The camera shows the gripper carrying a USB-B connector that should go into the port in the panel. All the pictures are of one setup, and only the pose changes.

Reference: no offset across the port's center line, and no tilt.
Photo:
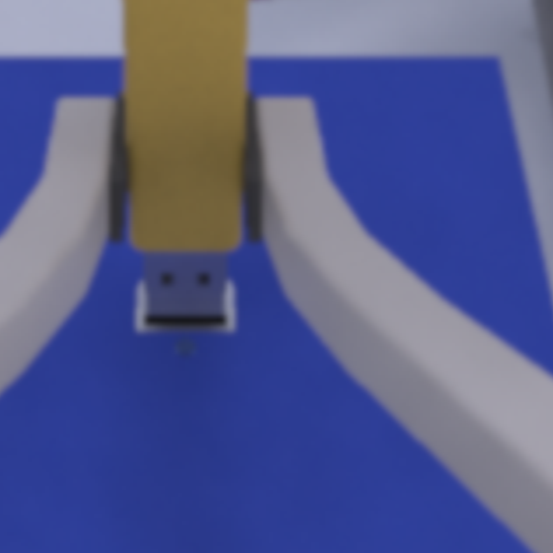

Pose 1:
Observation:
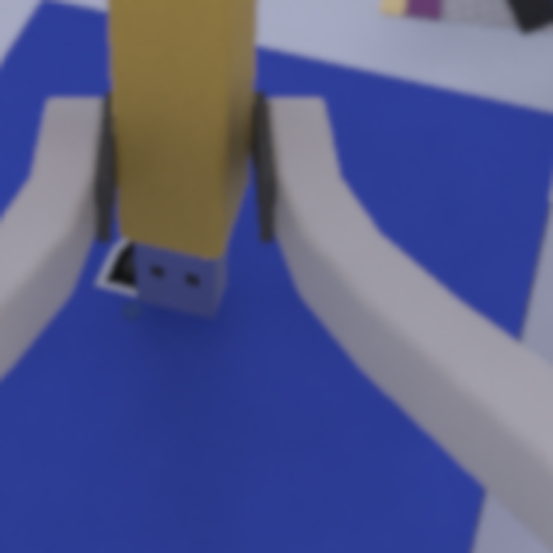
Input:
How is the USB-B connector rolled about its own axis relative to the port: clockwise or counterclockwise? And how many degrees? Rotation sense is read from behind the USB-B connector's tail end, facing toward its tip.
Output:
3° counterclockwise
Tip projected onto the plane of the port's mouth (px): (185, 292)
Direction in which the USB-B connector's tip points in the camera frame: [0.00, 0.71, 0.70]
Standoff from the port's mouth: 2 mm

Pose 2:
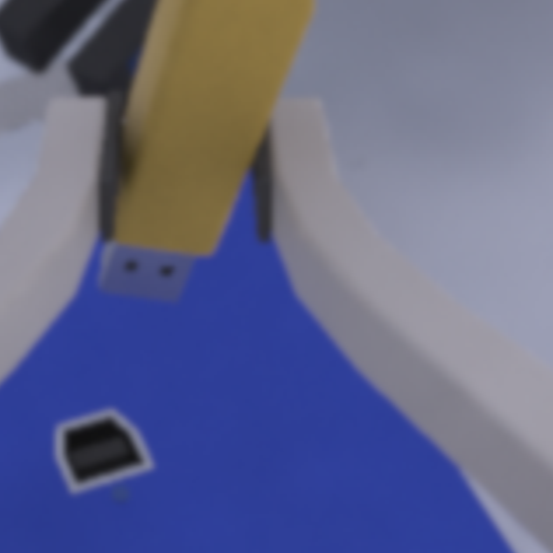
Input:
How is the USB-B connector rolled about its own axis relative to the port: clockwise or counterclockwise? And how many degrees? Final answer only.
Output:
23° clockwise
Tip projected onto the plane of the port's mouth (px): (126, 434)
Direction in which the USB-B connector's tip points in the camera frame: [-0.21, 0.63, 0.75]
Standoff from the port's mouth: 27 mm

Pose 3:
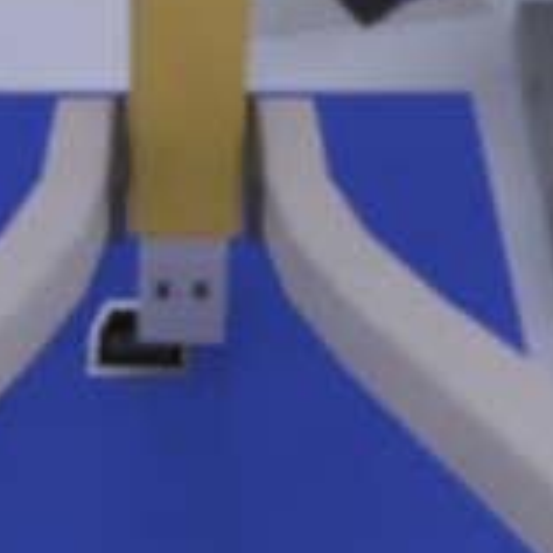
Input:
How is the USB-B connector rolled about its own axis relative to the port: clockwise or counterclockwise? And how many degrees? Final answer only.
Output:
0°
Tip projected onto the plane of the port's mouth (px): (180, 339)
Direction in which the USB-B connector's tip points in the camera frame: [-0.02, 0.94, 0.34]
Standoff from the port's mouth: 2 mm

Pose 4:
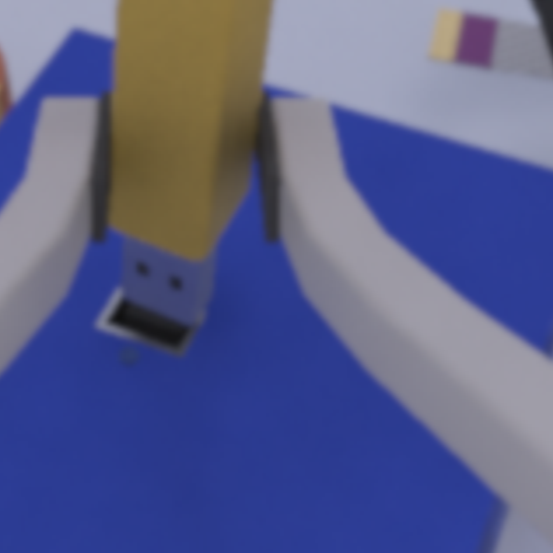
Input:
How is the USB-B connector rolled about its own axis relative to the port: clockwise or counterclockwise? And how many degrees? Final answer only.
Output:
2° clockwise
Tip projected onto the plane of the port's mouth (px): (172, 310)
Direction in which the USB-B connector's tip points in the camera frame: [-0.06, 0.74, 0.67]
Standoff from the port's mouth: 3 mm

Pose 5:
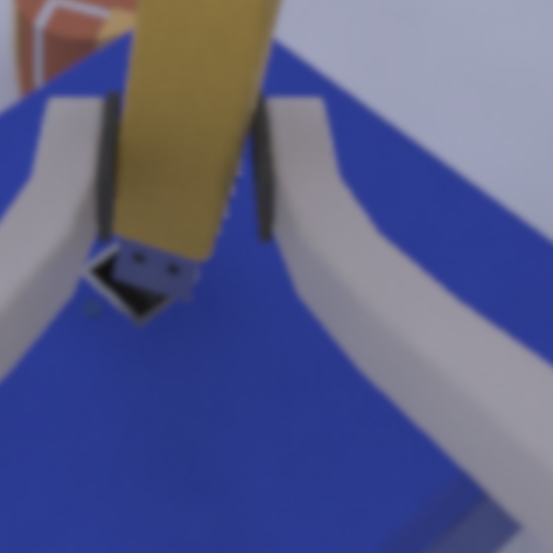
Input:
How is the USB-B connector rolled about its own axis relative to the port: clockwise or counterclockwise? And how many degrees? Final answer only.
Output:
30° counterclockwise
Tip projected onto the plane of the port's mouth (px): (160, 286)
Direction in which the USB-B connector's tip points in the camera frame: [-0.11, 0.60, 0.79]
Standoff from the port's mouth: 4 mm

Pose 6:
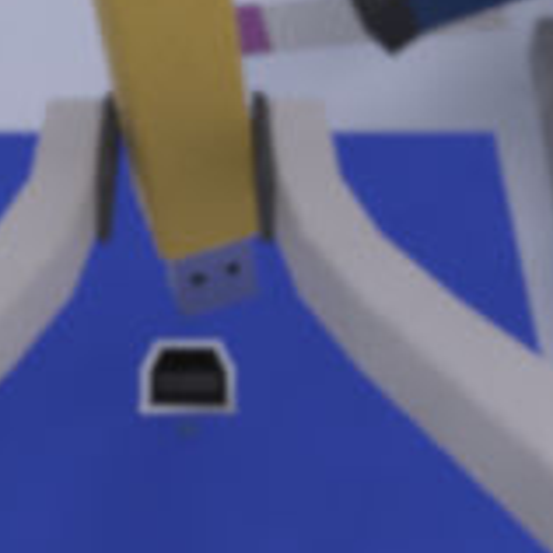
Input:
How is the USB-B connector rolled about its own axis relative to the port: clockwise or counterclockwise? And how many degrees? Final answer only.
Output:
16° counterclockwise
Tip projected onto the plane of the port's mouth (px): (209, 346)
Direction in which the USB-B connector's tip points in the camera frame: [0.12, 0.70, 0.70]
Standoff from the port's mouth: 11 mm

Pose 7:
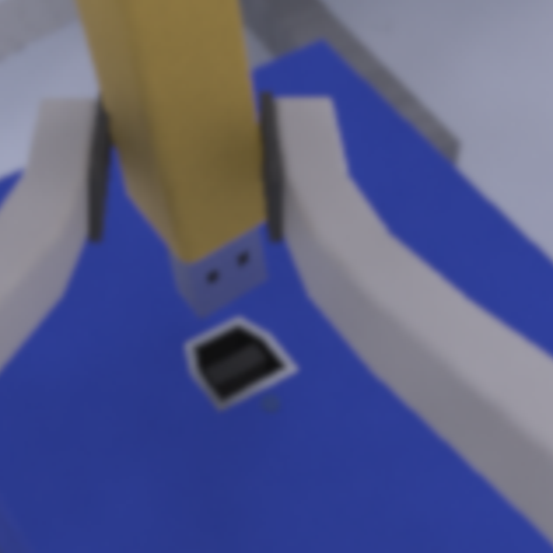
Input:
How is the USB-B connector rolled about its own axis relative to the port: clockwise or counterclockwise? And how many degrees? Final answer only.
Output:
1° clockwise
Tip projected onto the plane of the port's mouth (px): (214, 334)
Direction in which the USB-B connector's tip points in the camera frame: [0.14, 0.68, 0.72]
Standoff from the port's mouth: 9 mm
